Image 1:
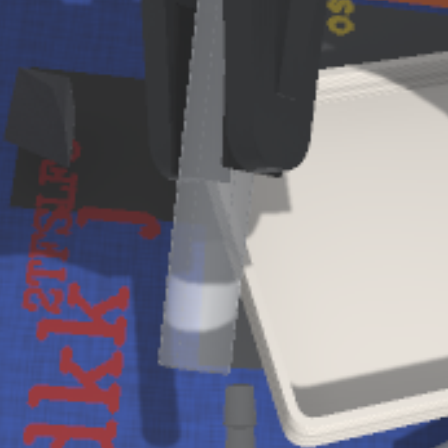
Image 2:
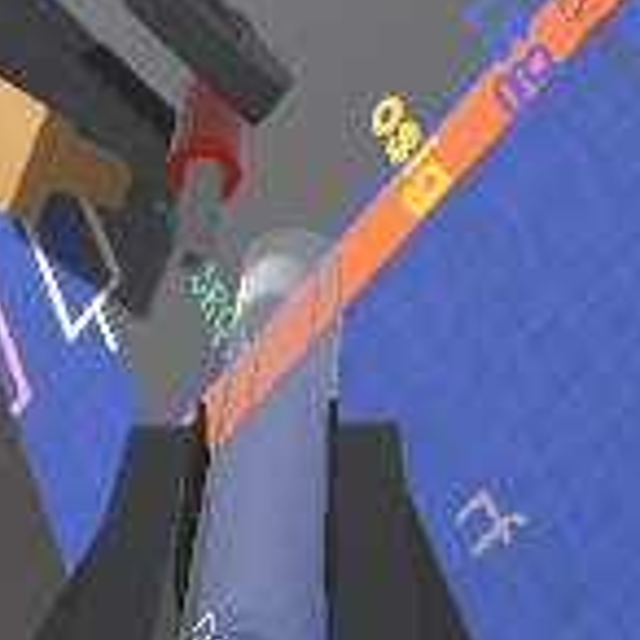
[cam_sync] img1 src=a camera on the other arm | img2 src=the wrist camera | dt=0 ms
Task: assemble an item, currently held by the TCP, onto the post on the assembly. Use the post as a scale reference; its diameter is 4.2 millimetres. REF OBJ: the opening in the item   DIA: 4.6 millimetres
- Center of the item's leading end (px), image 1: (194, 369)
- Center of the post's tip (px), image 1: (239, 385)
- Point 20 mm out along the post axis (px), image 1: (237, 215)
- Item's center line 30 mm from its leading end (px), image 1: (221, 128)
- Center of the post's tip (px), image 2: (191, 260)
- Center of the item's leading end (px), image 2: (294, 268)
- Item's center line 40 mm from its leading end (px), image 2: (256, 572)
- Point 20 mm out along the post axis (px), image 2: (176, 365)
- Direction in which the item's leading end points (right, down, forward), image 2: [0.02, -0.52, 0.85]
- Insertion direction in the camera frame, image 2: [-0.04, -0.41, 0.91]
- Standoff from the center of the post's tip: 1.5 mm
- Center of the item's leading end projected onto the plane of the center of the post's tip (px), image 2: (294, 261)
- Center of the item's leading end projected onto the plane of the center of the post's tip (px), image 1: (194, 380)
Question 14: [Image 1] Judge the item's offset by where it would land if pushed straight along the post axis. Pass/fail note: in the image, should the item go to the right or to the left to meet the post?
To the right
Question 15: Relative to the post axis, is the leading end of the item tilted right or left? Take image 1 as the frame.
Left
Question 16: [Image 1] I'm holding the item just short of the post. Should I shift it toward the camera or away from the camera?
I should shift it toward the camera.
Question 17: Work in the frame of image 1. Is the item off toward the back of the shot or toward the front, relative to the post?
Toward the back
